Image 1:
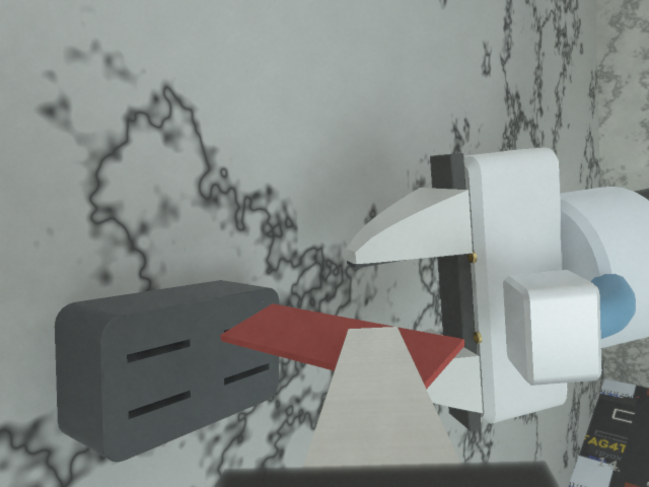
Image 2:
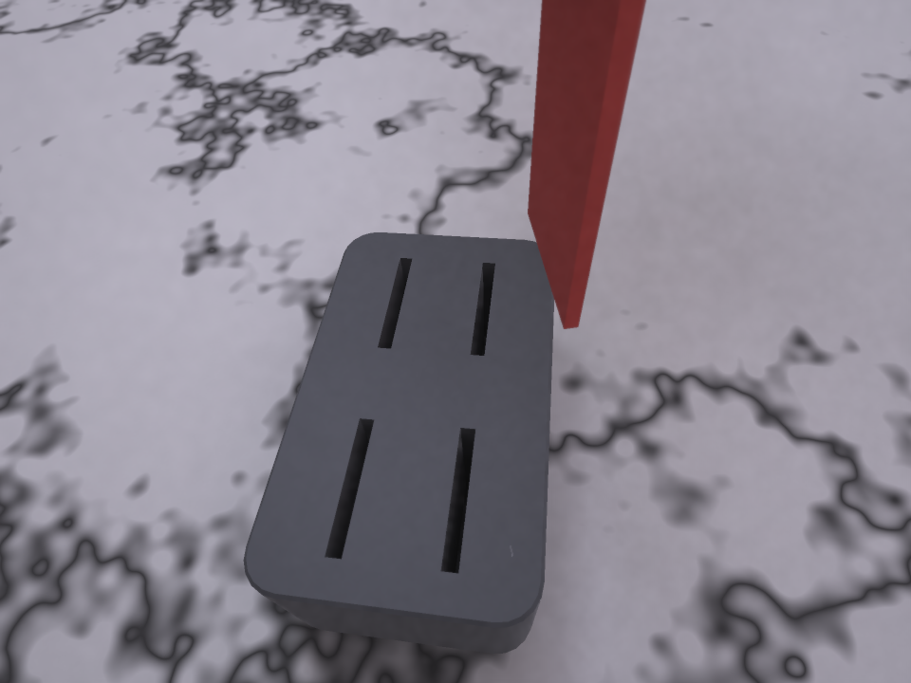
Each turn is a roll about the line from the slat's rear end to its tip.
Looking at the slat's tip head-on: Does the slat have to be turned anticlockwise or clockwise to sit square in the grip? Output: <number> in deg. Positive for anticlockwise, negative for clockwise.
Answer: 7
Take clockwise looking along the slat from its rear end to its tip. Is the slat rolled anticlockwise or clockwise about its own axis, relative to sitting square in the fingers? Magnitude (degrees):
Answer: 7° anticlockwise
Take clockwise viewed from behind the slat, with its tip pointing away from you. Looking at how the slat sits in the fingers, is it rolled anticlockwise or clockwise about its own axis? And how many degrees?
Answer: 7° anticlockwise
